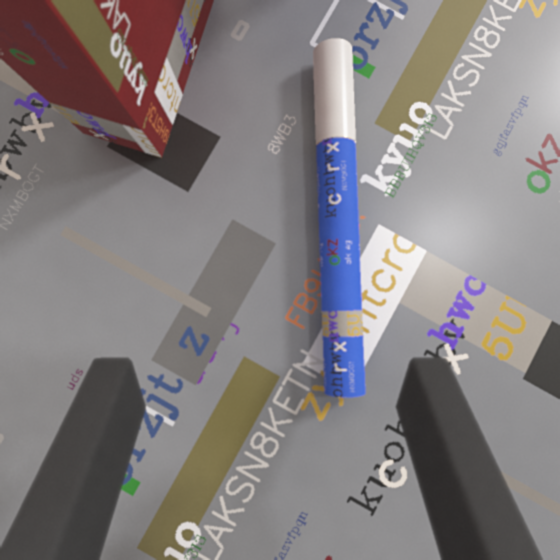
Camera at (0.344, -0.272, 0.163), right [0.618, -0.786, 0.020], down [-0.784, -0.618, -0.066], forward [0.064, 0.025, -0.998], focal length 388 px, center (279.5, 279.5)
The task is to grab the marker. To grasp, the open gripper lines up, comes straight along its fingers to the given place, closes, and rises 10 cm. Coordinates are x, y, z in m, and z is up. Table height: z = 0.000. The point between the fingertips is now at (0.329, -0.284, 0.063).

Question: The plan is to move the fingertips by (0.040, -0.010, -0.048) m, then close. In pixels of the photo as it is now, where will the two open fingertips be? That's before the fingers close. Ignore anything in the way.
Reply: (272, 288) and (442, 289)

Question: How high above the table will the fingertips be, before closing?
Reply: 0.014 m

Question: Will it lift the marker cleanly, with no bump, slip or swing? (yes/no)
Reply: yes
